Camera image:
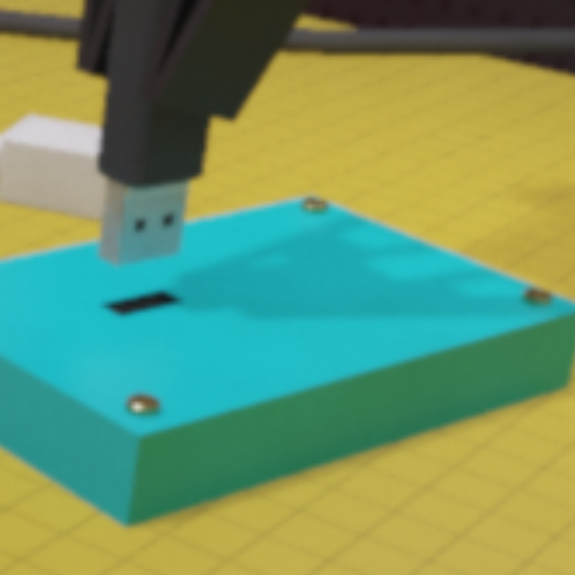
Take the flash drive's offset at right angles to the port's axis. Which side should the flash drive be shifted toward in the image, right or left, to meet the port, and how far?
Right, 1 mm

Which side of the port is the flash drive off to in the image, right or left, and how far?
Left, 1 mm

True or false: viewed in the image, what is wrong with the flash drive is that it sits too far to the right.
False
